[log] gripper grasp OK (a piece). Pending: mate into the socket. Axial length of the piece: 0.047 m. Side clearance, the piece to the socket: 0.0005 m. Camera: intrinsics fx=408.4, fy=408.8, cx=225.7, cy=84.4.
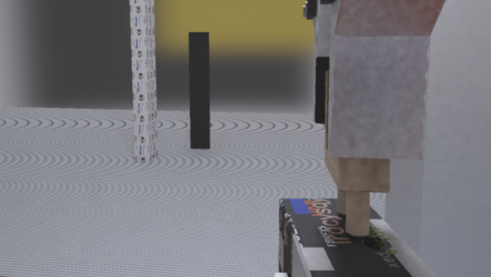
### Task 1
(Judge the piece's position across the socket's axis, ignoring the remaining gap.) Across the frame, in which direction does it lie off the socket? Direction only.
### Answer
left
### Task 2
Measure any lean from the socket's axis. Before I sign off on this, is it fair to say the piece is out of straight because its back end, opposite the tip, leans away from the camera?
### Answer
Yes
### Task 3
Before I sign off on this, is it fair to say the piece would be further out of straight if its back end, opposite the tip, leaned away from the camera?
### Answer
Yes
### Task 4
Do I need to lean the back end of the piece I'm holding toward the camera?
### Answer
Yes.
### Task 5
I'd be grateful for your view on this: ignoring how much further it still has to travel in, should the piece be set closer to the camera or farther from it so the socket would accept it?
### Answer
closer
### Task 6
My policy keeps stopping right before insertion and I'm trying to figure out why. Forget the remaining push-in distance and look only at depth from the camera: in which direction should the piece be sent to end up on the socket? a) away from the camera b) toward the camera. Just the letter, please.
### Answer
b
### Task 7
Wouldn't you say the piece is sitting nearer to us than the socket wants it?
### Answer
No
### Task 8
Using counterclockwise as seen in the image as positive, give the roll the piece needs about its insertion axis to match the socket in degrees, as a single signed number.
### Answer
7.4
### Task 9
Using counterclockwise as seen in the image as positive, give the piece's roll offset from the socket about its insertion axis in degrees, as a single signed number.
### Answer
-7.4
